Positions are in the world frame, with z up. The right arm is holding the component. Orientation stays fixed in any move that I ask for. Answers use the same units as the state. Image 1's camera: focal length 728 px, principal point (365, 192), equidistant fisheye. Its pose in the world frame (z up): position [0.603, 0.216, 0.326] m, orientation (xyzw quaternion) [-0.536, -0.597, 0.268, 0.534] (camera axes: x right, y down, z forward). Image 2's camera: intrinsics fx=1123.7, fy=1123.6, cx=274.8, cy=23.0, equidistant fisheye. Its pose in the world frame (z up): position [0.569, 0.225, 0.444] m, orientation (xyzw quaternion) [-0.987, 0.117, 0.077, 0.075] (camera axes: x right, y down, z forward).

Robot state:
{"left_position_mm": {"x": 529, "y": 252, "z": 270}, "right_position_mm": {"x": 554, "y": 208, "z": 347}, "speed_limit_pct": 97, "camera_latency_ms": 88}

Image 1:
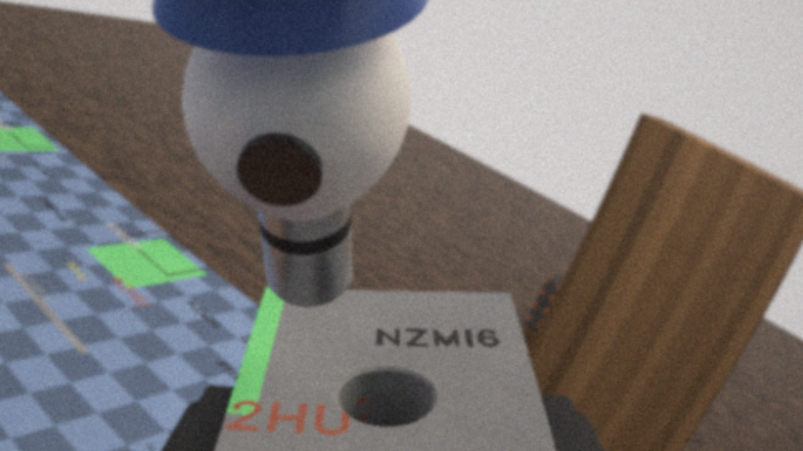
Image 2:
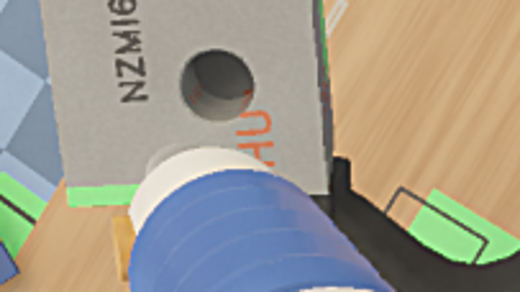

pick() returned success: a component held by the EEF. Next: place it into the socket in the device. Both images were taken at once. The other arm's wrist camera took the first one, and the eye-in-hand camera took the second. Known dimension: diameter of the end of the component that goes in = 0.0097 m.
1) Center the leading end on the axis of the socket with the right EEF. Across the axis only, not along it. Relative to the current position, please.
{"x": 6, "y": 8, "z": 3}
